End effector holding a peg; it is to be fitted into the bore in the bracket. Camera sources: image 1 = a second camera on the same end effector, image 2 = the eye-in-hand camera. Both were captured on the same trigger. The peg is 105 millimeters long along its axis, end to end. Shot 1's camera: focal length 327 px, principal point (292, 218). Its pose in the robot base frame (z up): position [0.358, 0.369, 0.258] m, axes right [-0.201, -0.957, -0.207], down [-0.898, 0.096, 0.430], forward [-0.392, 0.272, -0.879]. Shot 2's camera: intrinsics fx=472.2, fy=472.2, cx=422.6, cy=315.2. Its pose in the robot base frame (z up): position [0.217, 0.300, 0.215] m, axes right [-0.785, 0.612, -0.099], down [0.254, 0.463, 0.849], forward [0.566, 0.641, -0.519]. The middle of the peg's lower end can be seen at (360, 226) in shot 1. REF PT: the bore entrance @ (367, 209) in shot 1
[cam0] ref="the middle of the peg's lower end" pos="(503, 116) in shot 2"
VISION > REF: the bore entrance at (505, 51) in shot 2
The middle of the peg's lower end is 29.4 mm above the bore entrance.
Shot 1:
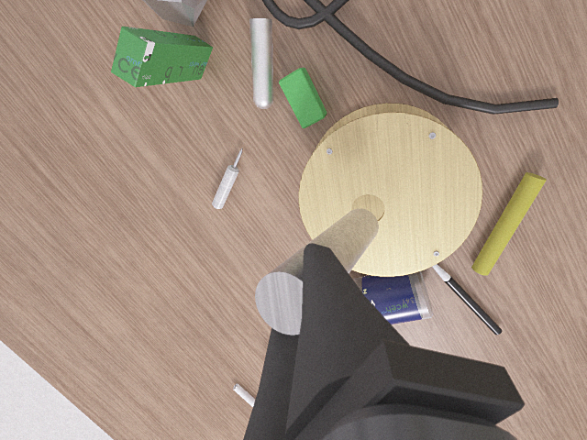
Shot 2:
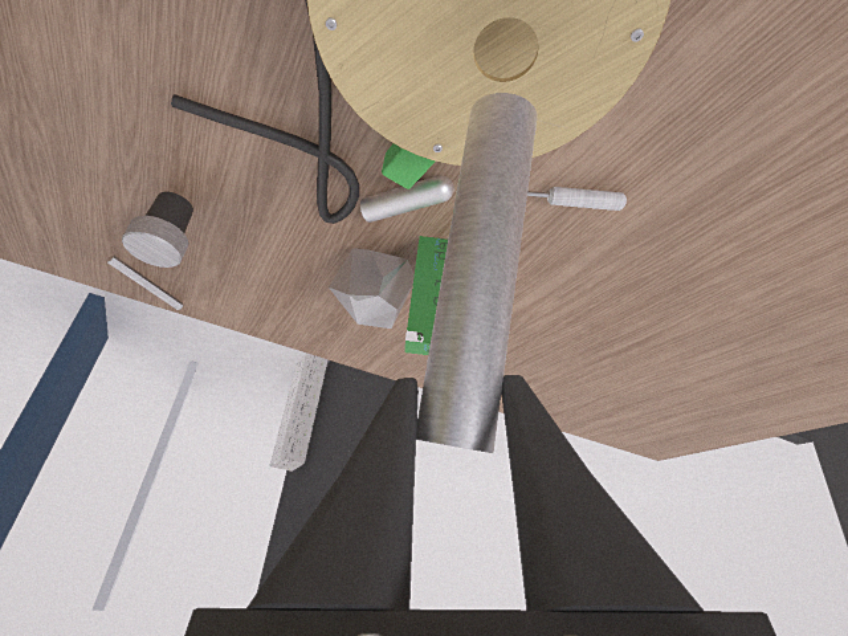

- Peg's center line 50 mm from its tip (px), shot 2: (481, 258)
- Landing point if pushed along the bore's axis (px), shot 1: (361, 206)
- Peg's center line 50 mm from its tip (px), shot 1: (335, 251)
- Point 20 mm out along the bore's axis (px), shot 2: (505, 85)
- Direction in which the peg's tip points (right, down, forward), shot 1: [0.42, -0.22, 0.88]

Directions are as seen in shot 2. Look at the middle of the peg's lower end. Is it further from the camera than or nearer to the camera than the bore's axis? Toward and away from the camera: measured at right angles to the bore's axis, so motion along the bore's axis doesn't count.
Further

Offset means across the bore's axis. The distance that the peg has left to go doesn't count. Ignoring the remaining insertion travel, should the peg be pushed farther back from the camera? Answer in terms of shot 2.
No.
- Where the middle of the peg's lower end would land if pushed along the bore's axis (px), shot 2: (504, 65)

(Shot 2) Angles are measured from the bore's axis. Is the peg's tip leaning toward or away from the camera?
It's leaning toward the camera.

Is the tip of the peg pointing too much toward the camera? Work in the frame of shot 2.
Yes
